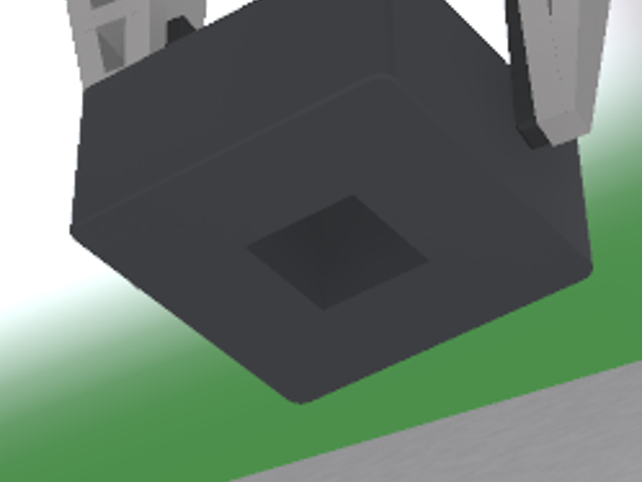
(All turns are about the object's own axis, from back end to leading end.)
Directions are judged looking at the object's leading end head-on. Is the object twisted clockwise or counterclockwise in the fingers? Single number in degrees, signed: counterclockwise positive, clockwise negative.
8.6

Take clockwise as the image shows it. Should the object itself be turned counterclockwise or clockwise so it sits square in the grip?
Clockwise

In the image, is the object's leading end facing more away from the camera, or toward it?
Toward

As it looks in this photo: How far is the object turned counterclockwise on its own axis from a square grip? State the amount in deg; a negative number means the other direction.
8.6
